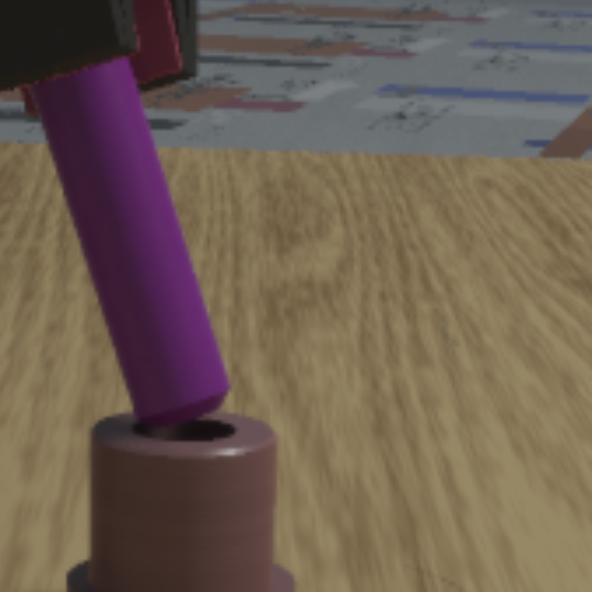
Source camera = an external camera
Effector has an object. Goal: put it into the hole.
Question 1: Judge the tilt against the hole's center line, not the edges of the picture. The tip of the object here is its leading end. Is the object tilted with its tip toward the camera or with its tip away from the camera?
It's tilted 9° with its tip toward the camera.

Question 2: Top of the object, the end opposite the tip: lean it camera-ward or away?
Camera-ward

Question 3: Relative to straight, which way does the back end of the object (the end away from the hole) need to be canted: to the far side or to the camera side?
Camera side

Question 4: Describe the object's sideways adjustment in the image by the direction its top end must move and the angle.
Right, 19°
